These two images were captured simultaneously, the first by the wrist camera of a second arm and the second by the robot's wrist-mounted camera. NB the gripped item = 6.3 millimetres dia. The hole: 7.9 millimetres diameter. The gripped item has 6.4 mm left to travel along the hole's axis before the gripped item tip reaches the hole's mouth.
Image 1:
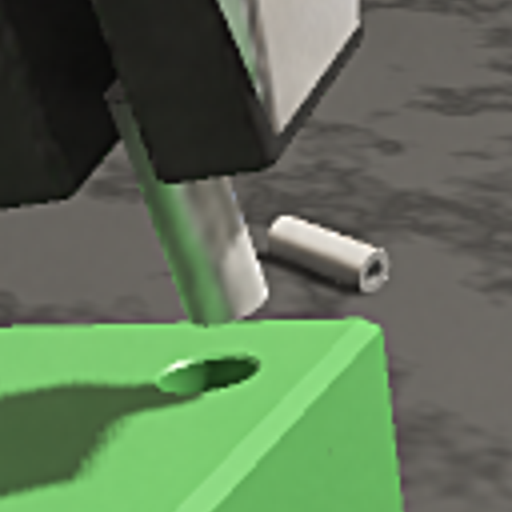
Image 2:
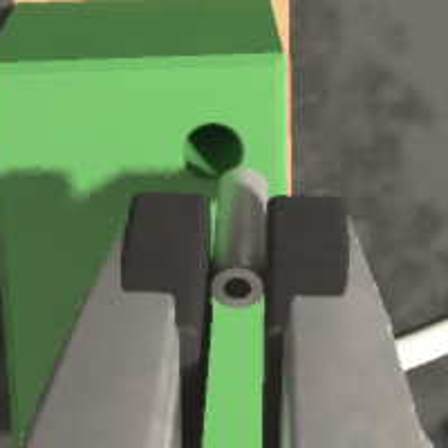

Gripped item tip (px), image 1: (227, 303)
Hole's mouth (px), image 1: (206, 372)
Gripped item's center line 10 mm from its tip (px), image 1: (185, 186)
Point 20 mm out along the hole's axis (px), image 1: (166, 120)
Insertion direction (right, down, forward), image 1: [0.20, 0.89, 0.41]
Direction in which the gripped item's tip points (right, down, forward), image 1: [0.37, 0.77, 0.51]
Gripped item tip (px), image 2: (242, 187)
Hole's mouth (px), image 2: (212, 152)
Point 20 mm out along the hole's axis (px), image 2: (215, 220)
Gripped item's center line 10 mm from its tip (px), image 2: (240, 239)
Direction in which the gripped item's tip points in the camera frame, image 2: [0.03, -0.44, 0.90]
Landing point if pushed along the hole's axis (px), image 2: (240, 167)
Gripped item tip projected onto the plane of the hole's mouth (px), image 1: (239, 383)

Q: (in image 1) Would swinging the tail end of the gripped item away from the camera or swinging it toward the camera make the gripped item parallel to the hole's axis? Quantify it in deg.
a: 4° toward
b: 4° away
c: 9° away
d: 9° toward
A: c

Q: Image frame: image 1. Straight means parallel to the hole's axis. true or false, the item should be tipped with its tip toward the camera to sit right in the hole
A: true

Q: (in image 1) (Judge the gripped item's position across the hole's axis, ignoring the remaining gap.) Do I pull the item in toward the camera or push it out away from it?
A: Push it out away from the camera, 3.6 mm.

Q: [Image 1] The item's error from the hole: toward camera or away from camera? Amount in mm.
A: Toward camera, 3.6 mm.

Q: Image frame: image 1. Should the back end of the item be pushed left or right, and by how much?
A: Right, 10°

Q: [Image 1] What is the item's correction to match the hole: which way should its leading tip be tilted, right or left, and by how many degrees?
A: Left, 10 degrees

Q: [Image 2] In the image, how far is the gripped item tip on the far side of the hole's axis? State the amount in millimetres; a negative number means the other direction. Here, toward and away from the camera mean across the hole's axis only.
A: 2.4

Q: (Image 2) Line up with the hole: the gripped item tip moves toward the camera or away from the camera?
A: Toward
